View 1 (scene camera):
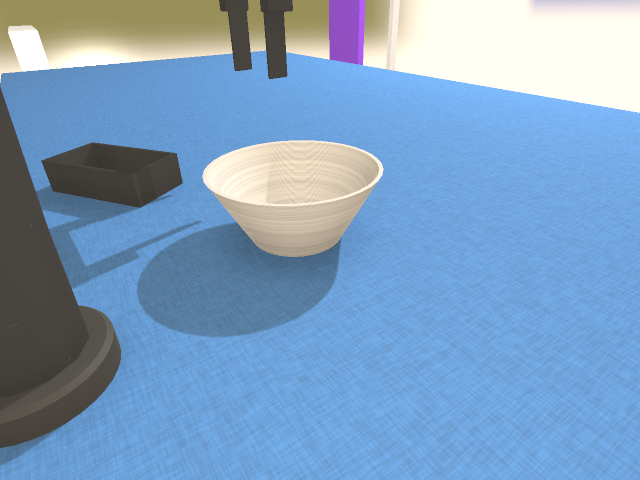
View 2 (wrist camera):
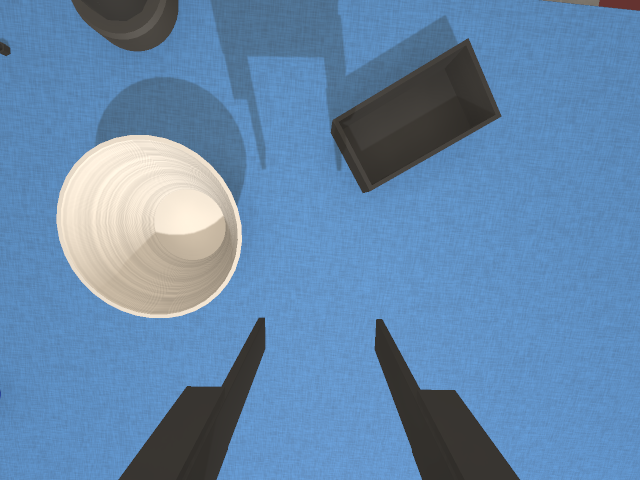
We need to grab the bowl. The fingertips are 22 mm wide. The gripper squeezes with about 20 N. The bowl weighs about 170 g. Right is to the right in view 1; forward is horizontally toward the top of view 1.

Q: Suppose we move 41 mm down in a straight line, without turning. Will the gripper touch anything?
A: No
